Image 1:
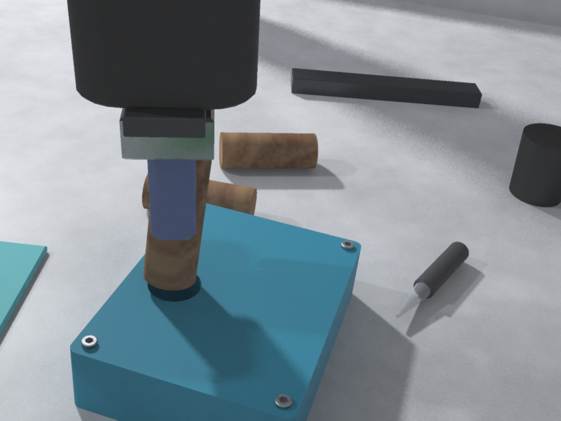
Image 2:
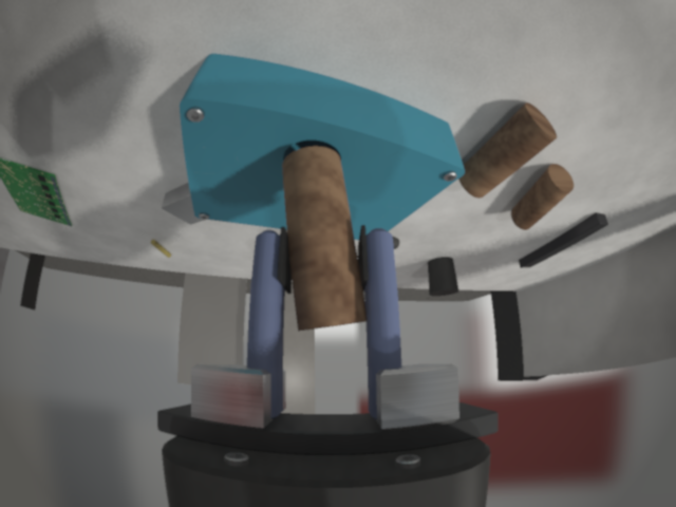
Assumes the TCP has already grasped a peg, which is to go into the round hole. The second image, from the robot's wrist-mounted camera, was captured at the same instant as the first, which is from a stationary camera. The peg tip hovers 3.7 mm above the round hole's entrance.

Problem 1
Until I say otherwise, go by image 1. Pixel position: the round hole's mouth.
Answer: x=174, y=284

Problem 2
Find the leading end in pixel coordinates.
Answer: x=169, y=276

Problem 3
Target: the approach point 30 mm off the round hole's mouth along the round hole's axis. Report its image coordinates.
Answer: x=176, y=218

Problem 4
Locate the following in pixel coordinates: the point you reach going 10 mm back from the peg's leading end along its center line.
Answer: x=172, y=252

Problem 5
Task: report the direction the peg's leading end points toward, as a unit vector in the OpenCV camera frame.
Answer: [-0.16, 0.89, 0.42]

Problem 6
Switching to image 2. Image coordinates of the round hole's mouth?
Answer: x=312, y=159

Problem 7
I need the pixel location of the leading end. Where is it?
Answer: x=311, y=164

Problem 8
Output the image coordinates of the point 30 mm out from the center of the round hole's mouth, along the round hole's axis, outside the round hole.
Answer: x=309, y=238

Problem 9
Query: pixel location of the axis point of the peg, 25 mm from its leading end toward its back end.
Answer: x=320, y=233

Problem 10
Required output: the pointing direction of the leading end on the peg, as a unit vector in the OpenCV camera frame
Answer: [-0.14, -0.95, 0.26]

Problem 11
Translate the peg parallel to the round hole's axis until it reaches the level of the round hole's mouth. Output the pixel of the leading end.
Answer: x=311, y=156

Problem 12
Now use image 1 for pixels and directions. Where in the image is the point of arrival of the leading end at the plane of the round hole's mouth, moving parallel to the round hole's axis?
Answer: x=169, y=283

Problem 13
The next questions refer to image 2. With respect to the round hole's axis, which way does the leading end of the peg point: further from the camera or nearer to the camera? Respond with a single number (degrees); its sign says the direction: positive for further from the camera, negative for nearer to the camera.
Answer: -4

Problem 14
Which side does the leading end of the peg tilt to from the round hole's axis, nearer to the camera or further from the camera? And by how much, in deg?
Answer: 4° nearer

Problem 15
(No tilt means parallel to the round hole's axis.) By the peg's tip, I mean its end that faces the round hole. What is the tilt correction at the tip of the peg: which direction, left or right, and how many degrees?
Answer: Right, 8°

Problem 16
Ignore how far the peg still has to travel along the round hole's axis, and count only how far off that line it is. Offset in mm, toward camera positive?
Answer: 2 mm
